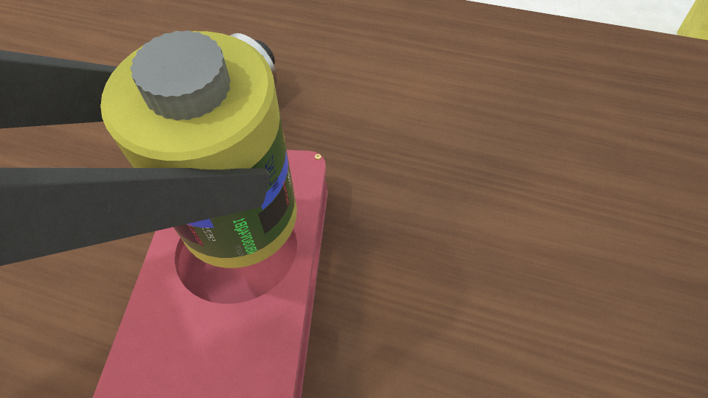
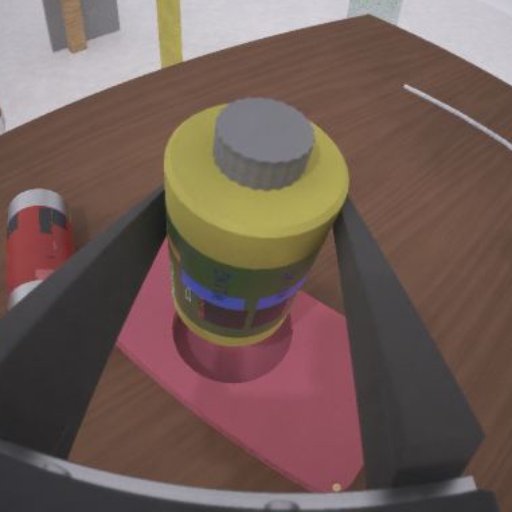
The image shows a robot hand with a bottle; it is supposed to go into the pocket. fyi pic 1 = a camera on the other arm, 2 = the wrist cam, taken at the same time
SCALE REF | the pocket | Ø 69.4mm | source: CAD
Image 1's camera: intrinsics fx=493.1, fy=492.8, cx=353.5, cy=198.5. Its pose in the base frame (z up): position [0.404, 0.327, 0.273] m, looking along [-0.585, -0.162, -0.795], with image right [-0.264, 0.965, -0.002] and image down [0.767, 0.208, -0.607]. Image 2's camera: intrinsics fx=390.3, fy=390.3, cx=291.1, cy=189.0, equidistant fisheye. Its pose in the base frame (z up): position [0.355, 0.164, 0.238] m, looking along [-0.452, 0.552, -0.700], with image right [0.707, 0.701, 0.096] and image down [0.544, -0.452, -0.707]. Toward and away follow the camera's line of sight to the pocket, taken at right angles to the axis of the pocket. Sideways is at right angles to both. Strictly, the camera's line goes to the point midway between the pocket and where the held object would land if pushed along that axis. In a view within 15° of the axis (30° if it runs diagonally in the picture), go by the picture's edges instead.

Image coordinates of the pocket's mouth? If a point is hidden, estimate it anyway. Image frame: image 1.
(236, 248)
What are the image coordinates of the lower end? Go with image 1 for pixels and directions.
(239, 215)
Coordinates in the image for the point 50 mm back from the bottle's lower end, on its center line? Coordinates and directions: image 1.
(217, 162)
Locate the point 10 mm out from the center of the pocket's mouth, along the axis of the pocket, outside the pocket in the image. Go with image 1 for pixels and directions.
(233, 238)
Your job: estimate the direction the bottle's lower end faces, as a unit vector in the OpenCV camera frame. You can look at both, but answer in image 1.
[-0.01, 0.50, 0.87]
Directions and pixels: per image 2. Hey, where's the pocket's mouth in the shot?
(232, 326)
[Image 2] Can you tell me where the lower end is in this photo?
(231, 292)
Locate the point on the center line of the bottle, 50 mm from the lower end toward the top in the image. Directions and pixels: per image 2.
(242, 238)
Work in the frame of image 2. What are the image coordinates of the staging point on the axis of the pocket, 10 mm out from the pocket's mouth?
(231, 318)
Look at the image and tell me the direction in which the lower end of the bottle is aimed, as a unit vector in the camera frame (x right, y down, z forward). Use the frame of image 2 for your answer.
[-0.21, 0.66, 0.72]
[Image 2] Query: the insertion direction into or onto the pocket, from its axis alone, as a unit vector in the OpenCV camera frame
[-0.10, 0.71, 0.70]
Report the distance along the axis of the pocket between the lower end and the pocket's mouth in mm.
27.6 mm
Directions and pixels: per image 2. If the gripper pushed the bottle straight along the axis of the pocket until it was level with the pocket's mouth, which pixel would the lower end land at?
(233, 315)
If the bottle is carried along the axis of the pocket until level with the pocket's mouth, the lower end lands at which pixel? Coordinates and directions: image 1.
(247, 242)
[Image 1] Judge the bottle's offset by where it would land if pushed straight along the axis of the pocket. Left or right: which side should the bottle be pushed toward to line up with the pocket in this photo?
left
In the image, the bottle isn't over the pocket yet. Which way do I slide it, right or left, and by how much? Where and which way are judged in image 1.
Left, 6.9 mm
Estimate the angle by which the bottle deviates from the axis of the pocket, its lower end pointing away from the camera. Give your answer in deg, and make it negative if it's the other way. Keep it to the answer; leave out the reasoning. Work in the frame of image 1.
7
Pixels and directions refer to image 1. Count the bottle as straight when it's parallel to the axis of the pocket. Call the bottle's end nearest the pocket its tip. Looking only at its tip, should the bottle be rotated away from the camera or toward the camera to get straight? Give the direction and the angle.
Toward the camera, 7°
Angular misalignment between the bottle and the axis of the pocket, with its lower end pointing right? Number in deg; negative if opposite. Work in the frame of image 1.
2
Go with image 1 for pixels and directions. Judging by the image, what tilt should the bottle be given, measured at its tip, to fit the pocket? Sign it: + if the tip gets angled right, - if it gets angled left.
-2°
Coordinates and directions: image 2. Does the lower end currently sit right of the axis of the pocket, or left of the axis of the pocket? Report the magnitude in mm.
Right, 1.0 mm
